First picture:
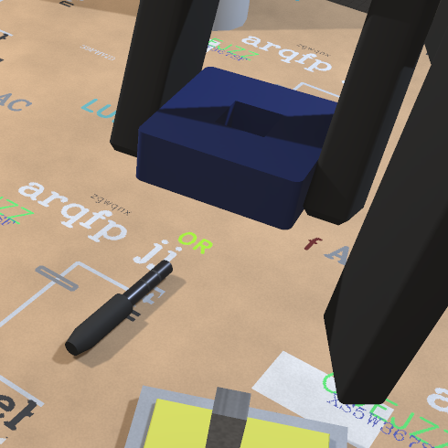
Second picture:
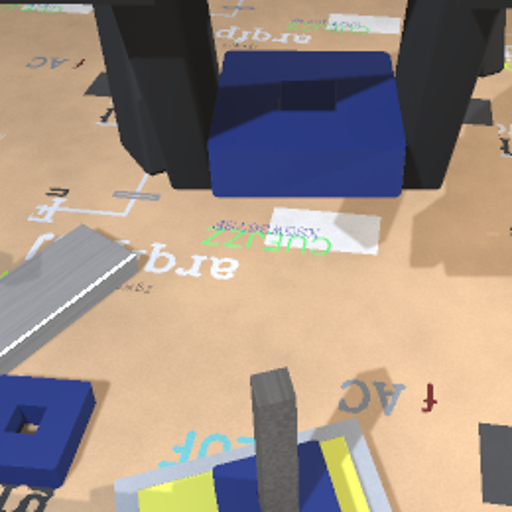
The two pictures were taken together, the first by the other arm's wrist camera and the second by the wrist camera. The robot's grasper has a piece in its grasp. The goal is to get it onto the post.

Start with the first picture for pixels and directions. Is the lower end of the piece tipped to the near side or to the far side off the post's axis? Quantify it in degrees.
2.1° to the near side
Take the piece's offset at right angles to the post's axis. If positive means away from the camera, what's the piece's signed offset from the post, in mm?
+2 mm
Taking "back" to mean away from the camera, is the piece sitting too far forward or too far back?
too far back
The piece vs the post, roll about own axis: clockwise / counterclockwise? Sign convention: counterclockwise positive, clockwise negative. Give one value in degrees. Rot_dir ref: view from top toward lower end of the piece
-15.4
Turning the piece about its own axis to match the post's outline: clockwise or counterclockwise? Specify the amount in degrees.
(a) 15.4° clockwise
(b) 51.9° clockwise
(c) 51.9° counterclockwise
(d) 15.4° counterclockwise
d
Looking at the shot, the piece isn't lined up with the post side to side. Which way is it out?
Left
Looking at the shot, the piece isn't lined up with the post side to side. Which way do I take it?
Right
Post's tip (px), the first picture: (231, 403)
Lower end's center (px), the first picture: (241, 166)
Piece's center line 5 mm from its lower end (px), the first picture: (245, 142)
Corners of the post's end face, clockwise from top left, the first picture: (217, 386), (251, 393), (246, 420), (211, 413)
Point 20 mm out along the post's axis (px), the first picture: (243, 348)
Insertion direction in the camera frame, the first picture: [-0.05, 0.67, 0.74]
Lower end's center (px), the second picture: (307, 142)
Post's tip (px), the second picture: (272, 386)
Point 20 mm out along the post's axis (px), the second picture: (269, 324)
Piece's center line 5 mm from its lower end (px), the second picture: (307, 118)
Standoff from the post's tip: 0.066 m
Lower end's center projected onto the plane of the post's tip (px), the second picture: (308, 386)
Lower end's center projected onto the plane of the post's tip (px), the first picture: (203, 390)
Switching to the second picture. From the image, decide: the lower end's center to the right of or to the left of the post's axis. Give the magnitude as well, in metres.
0.008 m right
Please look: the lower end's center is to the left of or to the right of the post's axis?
Right
